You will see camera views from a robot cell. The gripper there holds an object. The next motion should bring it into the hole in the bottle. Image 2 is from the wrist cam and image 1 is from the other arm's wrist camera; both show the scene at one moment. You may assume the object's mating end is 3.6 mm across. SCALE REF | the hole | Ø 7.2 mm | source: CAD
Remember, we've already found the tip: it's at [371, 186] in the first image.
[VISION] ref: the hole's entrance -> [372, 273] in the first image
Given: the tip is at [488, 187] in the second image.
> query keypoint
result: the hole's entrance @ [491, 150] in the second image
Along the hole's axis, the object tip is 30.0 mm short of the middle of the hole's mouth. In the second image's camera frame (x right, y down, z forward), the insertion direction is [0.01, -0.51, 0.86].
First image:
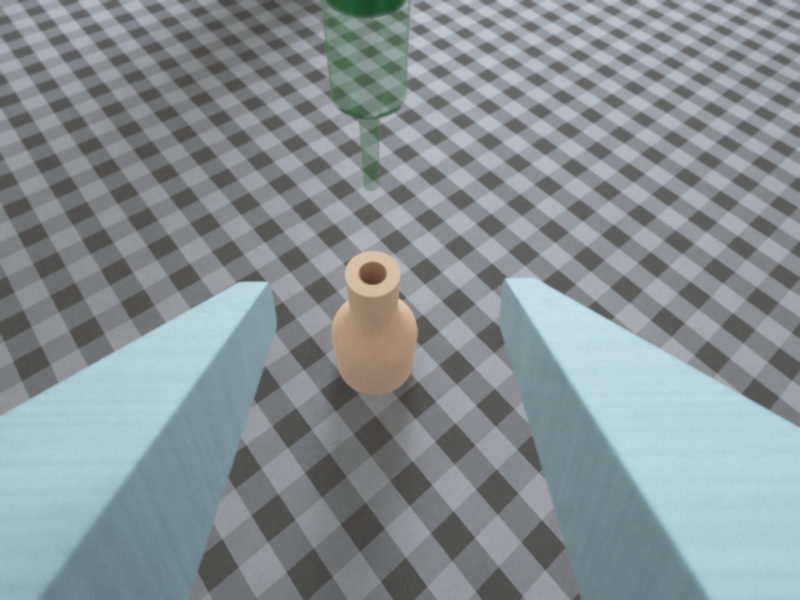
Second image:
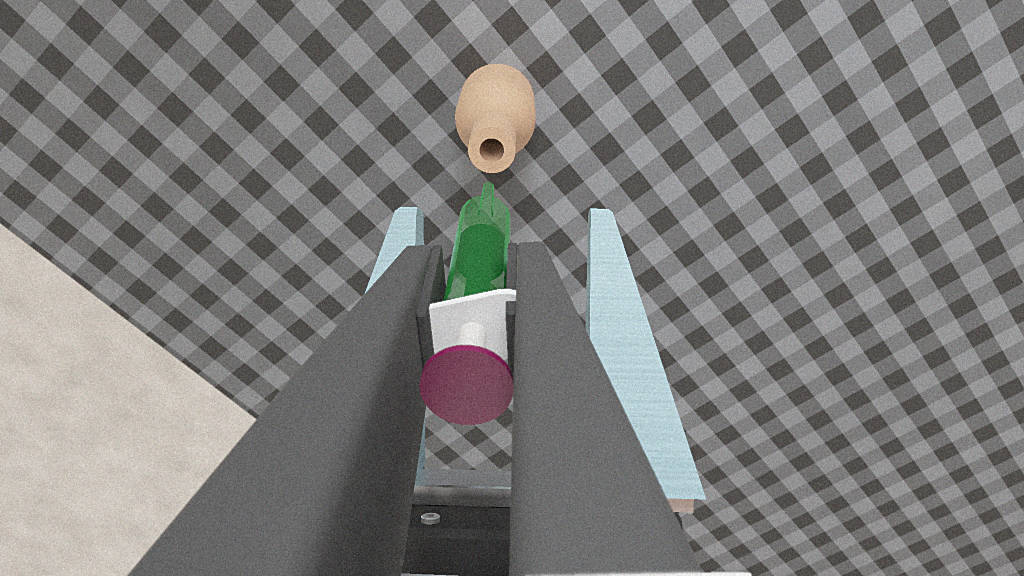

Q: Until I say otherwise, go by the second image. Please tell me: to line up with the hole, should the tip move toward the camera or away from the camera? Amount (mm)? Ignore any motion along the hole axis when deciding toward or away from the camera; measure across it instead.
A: Away, 0.3 mm
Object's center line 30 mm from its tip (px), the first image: [366, 28]
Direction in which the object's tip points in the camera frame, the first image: [-0.03, 0.51, 0.86]
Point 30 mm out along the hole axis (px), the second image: [487, 188]
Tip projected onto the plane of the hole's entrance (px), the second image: [492, 149]
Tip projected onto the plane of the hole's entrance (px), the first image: [373, 272]
